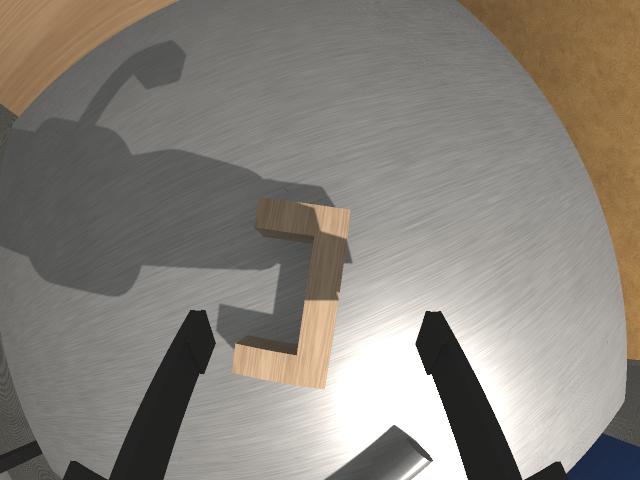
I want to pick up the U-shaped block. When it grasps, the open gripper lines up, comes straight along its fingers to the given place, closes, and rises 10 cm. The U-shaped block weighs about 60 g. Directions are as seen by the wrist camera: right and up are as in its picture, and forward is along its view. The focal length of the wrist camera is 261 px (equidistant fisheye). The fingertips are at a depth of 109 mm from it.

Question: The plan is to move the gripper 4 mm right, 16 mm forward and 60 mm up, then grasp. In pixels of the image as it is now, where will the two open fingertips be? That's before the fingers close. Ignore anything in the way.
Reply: (227, 199) and (417, 201)

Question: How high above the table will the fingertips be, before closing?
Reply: 58 mm

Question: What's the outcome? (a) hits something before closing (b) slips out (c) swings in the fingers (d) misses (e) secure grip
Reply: d
